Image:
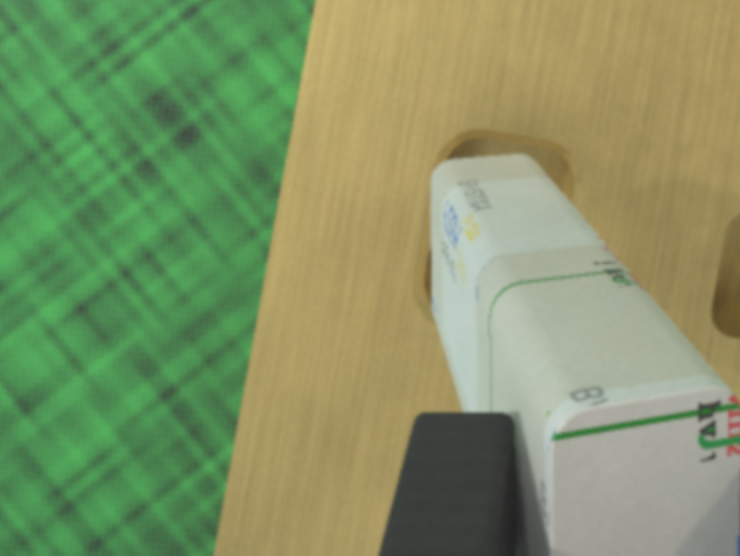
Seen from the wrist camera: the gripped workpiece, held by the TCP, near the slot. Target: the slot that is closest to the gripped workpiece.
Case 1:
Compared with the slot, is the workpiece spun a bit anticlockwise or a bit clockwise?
anticlockwise
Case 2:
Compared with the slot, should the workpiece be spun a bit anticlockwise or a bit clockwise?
clockwise
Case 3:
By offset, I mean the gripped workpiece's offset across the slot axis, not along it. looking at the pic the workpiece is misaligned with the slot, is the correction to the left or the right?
to the right
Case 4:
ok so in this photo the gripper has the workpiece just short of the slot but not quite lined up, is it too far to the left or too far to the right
too far to the left
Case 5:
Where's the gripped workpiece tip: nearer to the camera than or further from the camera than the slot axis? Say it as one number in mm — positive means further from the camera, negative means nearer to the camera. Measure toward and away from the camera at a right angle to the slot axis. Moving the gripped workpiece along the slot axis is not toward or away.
-7
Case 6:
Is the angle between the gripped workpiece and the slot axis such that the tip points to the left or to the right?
Left
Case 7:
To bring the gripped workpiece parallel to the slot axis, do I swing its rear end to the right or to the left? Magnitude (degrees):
Left, 15°
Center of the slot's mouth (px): [498, 235]
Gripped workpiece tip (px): [485, 238]
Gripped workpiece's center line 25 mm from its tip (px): [515, 294]
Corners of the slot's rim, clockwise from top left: [449, 133], [580, 155], [547, 336], [416, 315]
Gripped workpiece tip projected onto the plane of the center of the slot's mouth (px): [496, 200]
